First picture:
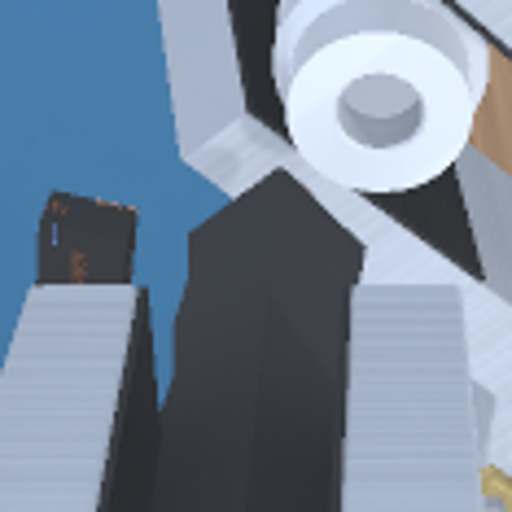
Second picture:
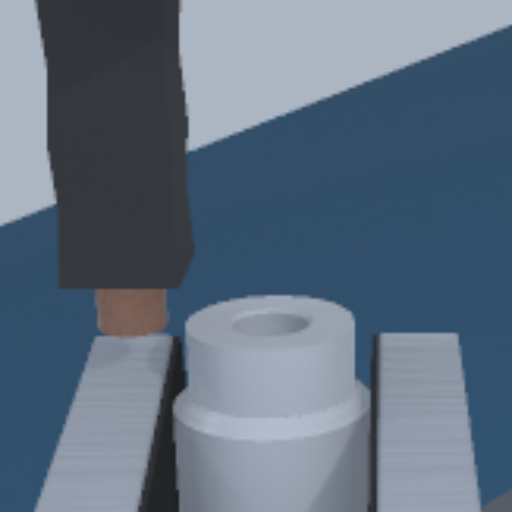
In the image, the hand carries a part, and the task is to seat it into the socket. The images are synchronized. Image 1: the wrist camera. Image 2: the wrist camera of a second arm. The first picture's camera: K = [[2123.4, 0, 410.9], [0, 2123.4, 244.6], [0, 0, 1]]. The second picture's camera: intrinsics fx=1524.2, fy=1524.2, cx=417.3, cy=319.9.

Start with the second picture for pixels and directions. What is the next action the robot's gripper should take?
Move the part 12.1 mm to the right. Then push it straight in.
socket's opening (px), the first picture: (379, 113)
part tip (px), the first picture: (281, 205)
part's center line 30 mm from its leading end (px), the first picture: (258, 434)
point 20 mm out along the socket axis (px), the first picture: (375, 254)
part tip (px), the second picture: (133, 326)
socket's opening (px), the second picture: (270, 321)
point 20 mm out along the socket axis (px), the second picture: (261, 101)
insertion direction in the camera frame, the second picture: [0.01, 0.94, 0.33]
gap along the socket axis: 0.2 mm
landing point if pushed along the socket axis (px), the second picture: (133, 328)
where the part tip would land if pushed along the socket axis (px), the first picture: (281, 204)
